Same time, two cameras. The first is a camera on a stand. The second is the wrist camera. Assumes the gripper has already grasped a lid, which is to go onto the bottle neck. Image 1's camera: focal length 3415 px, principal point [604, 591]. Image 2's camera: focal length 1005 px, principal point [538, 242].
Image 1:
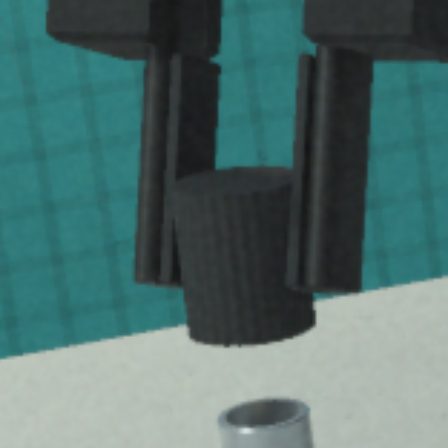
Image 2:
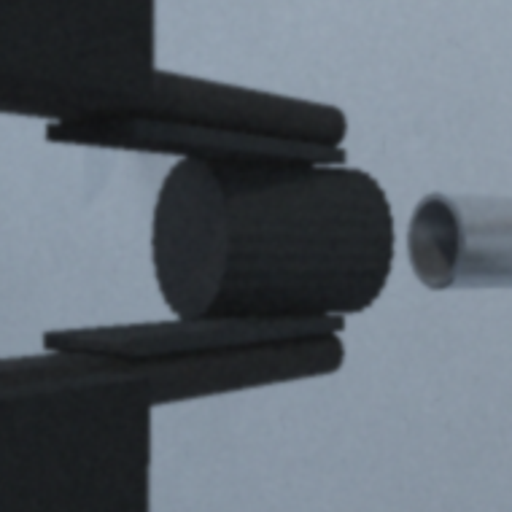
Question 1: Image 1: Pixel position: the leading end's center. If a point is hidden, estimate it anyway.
[252, 329]
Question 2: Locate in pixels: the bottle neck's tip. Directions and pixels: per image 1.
[262, 413]
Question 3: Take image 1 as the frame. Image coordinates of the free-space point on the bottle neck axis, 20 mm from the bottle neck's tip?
[242, 264]
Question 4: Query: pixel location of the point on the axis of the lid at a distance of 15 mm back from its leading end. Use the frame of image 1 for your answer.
[239, 213]
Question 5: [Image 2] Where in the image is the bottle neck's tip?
[434, 240]
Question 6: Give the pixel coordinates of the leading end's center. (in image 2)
[350, 240]
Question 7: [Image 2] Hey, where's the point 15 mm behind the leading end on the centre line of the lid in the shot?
[227, 238]
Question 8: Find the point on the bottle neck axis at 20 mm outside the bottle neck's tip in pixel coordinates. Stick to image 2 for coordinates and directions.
[280, 238]
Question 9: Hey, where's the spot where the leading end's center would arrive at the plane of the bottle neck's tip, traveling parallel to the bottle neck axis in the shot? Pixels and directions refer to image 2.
[434, 241]
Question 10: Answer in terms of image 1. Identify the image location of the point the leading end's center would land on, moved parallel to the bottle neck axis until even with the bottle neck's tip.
[264, 413]
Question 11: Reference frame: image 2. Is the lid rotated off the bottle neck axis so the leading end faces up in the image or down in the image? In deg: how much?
0°
